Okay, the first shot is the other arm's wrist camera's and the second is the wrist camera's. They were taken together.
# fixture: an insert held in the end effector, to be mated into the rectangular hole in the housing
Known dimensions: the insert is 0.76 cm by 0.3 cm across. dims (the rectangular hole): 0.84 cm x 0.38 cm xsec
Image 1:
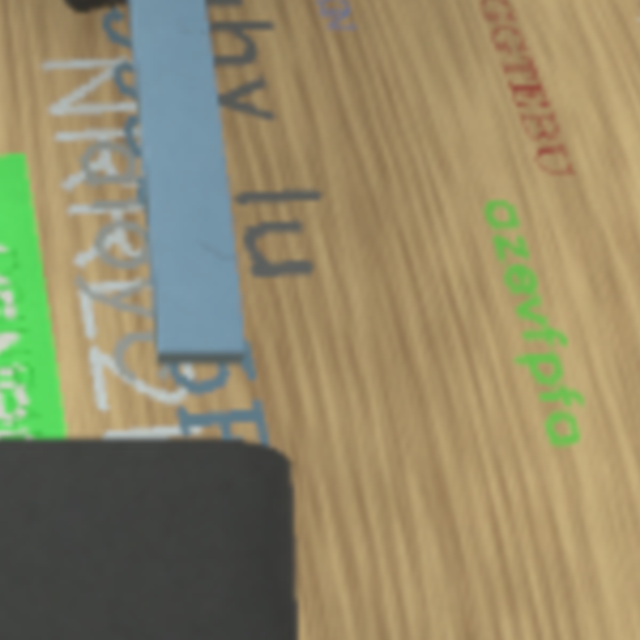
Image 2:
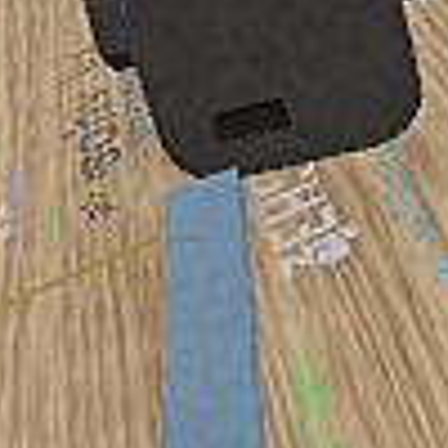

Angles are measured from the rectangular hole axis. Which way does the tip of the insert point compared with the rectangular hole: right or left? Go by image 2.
Left
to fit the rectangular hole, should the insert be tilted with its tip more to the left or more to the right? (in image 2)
right
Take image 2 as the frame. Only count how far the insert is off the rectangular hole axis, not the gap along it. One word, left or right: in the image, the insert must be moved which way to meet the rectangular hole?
right
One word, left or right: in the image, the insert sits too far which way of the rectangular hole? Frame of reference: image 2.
left
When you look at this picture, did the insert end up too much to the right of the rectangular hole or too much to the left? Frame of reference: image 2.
left
